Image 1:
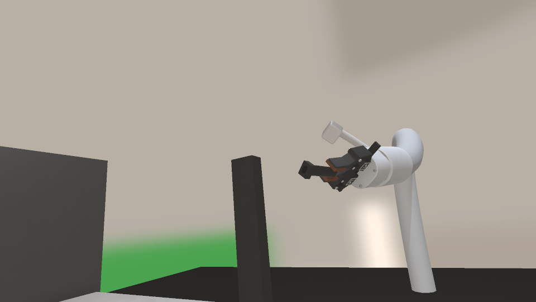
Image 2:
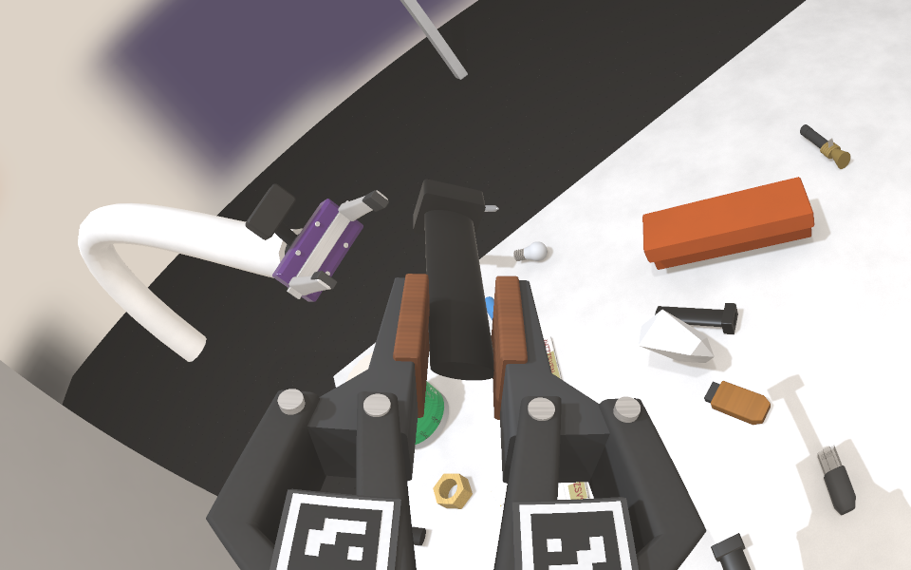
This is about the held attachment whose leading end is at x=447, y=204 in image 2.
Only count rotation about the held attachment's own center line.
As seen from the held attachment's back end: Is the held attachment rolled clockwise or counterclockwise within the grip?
Clockwise

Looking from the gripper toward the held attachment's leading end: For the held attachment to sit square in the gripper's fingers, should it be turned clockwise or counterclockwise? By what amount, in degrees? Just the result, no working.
16.2° counterclockwise

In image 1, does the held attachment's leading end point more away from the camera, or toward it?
Toward

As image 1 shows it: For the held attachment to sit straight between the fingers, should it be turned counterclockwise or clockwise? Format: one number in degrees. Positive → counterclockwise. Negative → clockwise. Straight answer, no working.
-16.2
